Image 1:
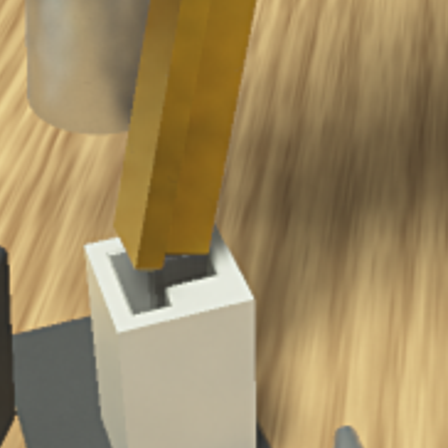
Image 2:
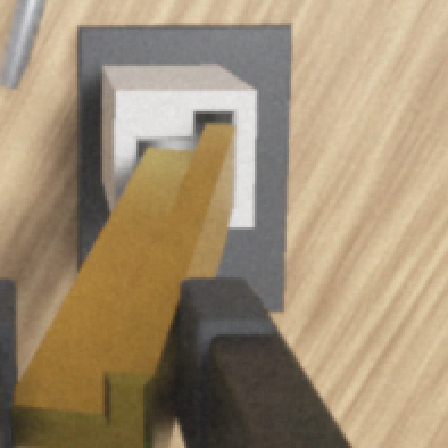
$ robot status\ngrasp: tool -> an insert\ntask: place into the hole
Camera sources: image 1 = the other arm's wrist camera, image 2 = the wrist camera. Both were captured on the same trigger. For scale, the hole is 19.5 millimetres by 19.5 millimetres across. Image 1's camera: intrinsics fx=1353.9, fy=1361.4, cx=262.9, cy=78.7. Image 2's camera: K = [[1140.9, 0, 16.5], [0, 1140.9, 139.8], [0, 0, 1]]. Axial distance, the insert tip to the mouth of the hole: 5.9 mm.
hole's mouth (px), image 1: [166, 271]
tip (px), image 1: [163, 250]
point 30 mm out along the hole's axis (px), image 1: [159, 151]
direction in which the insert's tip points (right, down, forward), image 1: [-0.18, 0.92, 0.34]
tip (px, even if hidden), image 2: [191, 163]
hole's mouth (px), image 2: [184, 160]
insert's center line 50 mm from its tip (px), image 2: [151, 260]
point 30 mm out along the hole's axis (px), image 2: [205, 191]
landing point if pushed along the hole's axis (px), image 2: [187, 157]
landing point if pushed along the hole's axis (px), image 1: [165, 273]
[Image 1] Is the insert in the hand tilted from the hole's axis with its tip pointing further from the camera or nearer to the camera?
nearer
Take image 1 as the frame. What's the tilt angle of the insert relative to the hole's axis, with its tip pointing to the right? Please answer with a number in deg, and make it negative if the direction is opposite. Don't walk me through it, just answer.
-12.1
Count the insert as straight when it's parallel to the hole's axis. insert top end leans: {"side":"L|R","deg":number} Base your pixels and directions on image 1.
{"side":"R","deg":12.1}
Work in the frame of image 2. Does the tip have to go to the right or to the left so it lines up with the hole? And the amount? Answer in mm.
left, 1 mm
